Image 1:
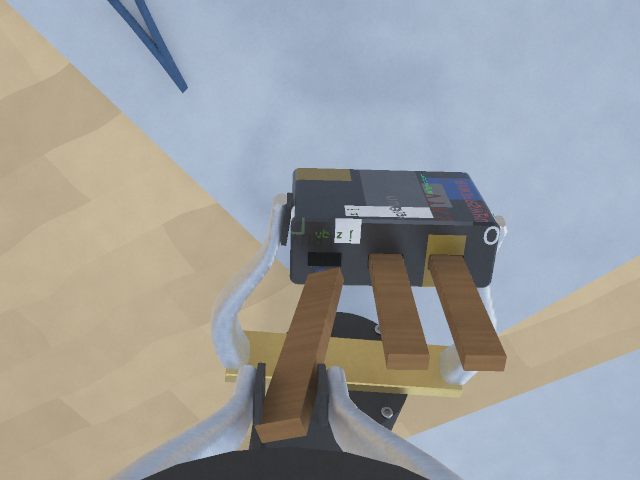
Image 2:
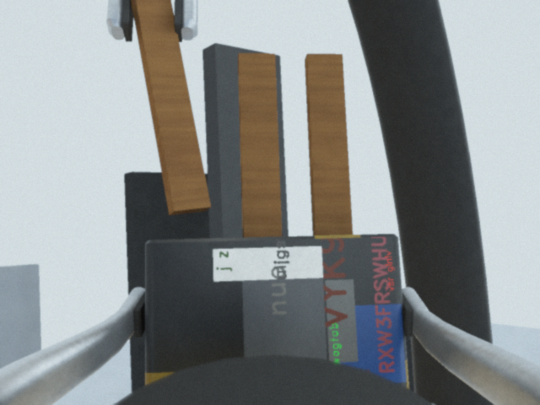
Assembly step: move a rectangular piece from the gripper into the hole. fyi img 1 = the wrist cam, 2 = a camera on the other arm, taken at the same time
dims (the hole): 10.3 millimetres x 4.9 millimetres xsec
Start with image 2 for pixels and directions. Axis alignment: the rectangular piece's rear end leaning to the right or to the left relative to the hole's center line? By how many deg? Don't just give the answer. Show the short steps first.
Tip at [190, 211]
50 mm back along its center line: [157, 35]
If it were straight, that would be at [187, 29]
The difference has a component of 30.7 px to the left
At about 3.71 px/mm, that's 30.7 / 3.71 = 8.3 mm
Its rear end leans asin(8.3 / 50) = 10° that way, so its tip points to the right
Answer: left, 10°
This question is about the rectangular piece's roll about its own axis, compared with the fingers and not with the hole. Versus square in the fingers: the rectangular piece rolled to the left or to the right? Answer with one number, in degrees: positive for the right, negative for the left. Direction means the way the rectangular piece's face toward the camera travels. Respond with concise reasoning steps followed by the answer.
Across its tip, its midline runs from [171, 213] to [208, 209]
Square in the fingers, that would run from [170, 214] to [209, 207]
So it's rolled about 20° to the right
Answer: 20
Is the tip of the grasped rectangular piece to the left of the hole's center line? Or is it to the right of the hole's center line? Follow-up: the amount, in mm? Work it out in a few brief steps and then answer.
Tip at [190, 211], hole at [189, 242]
Gap along the axis ≈ 7.8 mm
Pushed straight in, it lands at [190, 241]
Its miss has a component of 0.7 px to the right
Scale that way ≈ 3.91 px/mm
Offset = 0.7 / 3.91 = 0.2 mm
Answer: right, 0.2 mm
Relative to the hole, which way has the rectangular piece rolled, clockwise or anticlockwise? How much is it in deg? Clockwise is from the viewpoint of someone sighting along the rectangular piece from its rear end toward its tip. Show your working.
Across its tip, its midline runs from [171, 213] to [208, 209]
Matched to the hole, that would run from [170, 214] to [209, 207]
So it's rolled about 21° anticlockwise
Answer: anticlockwise, 21°
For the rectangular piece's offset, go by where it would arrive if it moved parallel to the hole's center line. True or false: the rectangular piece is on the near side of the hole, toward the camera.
True
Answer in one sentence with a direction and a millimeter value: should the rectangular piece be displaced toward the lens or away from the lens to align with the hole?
It should be displaced 1.7 mm away from the lens.
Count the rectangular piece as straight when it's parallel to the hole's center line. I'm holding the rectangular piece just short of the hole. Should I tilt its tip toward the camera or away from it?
Away from the camera.
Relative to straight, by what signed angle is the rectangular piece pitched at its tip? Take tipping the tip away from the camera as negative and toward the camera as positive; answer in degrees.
+3°
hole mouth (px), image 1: [324, 259]
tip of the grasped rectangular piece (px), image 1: [325, 277]
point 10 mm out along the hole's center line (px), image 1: [325, 276]
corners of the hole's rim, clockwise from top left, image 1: [308, 252], [341, 253], [340, 267], [307, 266]
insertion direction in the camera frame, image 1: [-0.03, -0.45, 0.89]
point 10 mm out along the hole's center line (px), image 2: [189, 204]
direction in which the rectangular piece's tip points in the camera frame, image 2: [0.21, 0.96, -0.18]
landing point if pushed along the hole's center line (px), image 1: [325, 264]
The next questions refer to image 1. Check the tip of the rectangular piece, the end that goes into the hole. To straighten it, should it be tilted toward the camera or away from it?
Toward the camera
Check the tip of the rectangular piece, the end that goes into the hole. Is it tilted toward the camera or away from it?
Away from it
